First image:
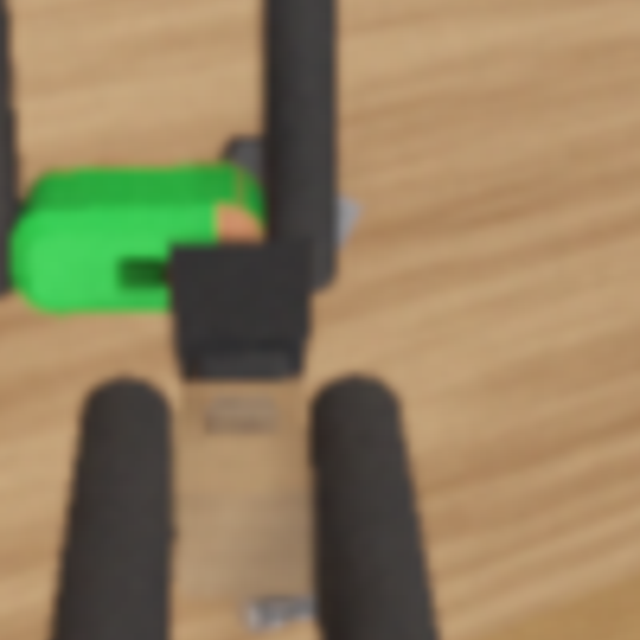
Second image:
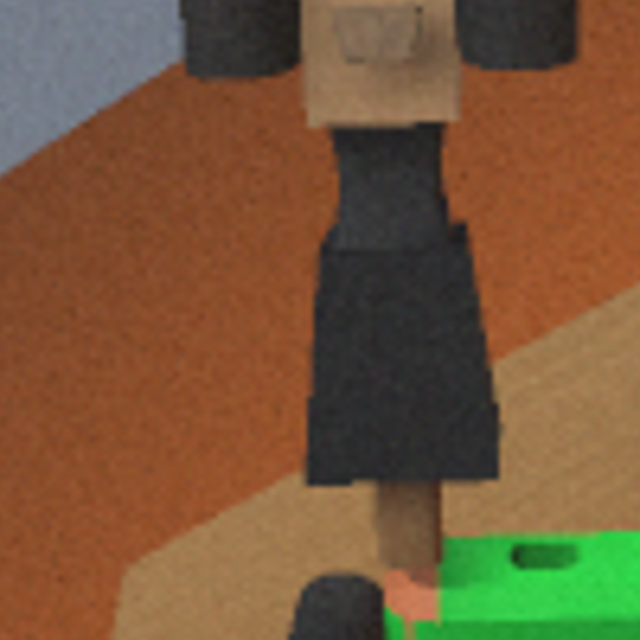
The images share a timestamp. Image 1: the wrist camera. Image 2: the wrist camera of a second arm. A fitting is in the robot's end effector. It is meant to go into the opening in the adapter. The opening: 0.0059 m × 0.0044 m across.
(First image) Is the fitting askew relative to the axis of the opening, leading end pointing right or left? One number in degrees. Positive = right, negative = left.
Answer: 0
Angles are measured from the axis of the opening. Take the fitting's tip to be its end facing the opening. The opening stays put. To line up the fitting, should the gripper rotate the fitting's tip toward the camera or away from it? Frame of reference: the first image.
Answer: Rotate the tip 4° away from the camera.
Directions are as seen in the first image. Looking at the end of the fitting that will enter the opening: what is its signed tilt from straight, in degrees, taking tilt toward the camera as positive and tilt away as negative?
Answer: 4°
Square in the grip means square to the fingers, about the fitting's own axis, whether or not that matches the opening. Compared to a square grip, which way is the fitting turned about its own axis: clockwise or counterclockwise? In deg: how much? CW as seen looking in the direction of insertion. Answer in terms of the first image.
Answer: Can't tell exactly from this view: somewhere between 24° clockwise and 10° counterclockwise. A closer look or another angle would help.
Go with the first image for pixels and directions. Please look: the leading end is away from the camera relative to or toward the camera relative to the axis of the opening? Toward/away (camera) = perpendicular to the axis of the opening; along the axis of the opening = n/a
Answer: toward
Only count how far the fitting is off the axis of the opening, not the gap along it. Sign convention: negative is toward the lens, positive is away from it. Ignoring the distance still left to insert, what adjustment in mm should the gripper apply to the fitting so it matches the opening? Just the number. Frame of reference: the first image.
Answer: 4.4
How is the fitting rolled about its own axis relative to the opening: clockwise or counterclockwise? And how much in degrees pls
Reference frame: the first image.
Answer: Can't tell exactly from this view: probably between 6° clockwise and 28° counterclockwise. I'd look again from closer, or from another side.
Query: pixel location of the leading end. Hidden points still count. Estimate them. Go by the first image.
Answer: x=239, y=248
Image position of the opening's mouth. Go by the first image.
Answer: x=140, y=273
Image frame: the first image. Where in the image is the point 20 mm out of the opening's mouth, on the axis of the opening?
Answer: x=132, y=354
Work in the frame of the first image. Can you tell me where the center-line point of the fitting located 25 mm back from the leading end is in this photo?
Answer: x=241, y=365
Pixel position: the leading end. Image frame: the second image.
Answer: x=411, y=558
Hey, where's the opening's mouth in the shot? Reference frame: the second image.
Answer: x=544, y=555
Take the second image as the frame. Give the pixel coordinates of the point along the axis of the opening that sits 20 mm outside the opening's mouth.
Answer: x=539, y=336
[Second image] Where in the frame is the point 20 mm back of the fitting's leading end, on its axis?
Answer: x=398, y=327
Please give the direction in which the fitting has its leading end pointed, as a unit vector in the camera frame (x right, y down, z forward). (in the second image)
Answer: [0.02, 0.92, 0.38]
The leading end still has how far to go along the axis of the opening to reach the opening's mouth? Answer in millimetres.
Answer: 2.1 mm
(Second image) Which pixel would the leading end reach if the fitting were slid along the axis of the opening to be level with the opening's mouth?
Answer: x=412, y=580
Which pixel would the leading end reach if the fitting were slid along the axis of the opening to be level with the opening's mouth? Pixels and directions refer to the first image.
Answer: x=238, y=241
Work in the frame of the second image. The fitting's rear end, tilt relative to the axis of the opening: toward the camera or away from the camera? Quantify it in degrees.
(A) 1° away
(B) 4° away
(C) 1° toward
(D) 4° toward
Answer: B
